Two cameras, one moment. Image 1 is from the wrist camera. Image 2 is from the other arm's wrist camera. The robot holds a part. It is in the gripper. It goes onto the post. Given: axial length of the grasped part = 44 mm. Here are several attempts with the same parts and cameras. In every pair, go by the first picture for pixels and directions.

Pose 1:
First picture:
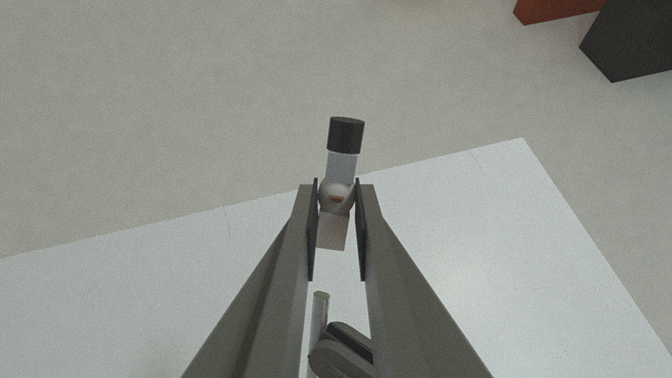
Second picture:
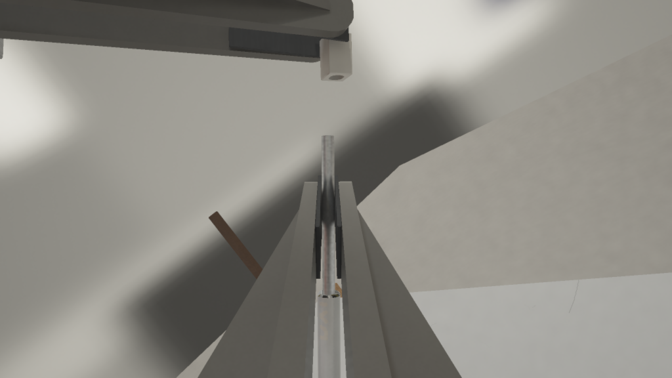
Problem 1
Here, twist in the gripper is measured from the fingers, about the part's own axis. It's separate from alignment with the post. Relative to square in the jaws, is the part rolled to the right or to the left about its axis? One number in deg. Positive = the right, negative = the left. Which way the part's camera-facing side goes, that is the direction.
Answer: -2.8
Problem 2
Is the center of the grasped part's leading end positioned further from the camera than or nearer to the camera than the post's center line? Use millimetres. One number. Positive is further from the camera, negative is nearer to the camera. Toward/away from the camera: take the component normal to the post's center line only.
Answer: 3
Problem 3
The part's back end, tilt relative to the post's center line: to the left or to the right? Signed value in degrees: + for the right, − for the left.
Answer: 2.0
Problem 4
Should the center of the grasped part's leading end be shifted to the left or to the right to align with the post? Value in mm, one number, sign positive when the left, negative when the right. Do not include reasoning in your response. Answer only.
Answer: 1
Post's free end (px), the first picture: (321, 295)
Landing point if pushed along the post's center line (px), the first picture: (325, 290)
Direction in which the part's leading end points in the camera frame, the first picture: [-0.13, 0.90, 0.41]
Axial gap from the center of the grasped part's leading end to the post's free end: 20 mm

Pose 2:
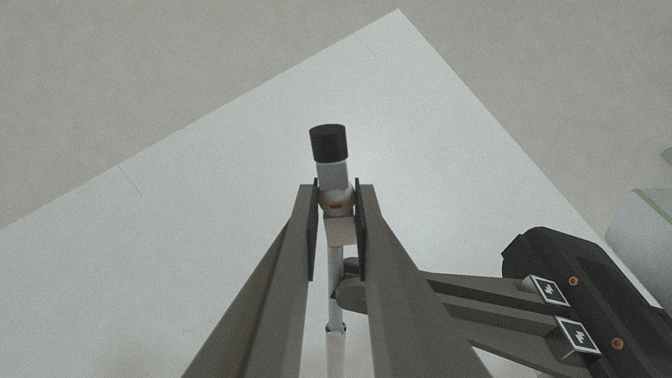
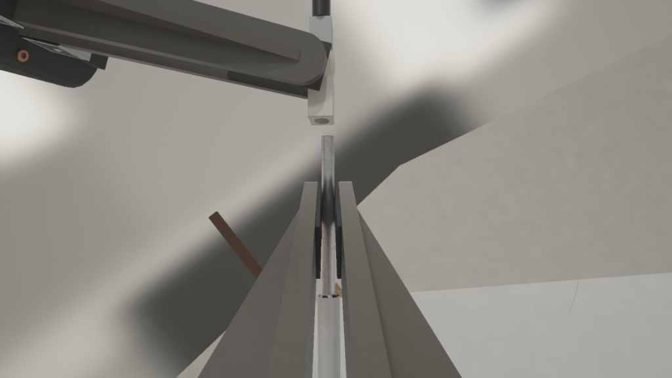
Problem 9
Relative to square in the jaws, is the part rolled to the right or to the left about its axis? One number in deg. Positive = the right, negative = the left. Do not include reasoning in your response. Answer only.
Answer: 0.0
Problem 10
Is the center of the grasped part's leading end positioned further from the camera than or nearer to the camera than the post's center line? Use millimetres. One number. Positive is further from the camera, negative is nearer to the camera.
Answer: -2
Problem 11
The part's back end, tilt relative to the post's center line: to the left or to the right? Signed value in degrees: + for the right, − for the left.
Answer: -6.1
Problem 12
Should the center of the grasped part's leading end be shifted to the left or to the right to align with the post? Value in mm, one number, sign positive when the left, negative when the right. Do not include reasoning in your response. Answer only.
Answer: 2
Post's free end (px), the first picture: (335, 243)
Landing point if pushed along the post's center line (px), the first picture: (341, 247)
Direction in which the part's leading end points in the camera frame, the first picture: [0.11, 0.79, 0.61]
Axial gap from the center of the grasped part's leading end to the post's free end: 5 mm

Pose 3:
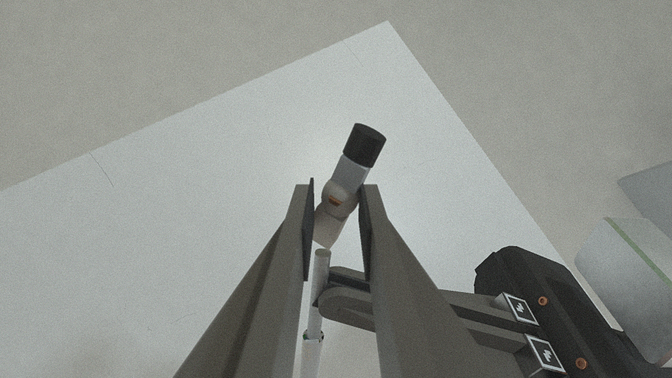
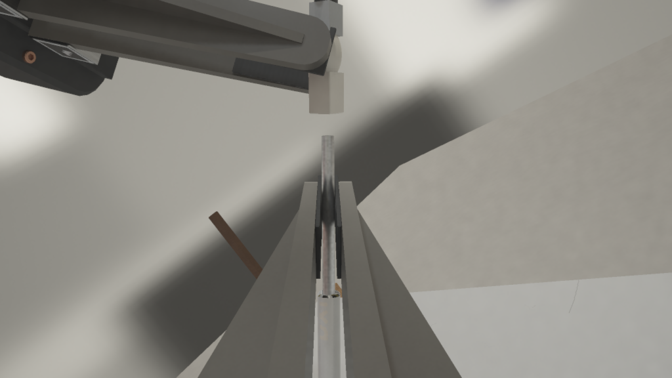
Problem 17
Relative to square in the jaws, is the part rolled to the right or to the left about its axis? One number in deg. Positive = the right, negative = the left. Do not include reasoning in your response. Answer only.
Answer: -24.6
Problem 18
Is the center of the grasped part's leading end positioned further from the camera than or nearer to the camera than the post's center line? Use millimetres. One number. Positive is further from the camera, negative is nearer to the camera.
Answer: -1
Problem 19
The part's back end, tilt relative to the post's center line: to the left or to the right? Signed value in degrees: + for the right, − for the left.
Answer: 14.5
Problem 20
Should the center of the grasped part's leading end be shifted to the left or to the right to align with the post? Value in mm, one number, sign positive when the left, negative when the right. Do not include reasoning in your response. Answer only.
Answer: -1
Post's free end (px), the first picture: (323, 252)
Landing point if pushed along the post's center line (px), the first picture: (319, 253)
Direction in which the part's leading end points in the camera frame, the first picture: [-0.35, 0.77, 0.54]
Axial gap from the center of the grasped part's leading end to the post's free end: 8 mm
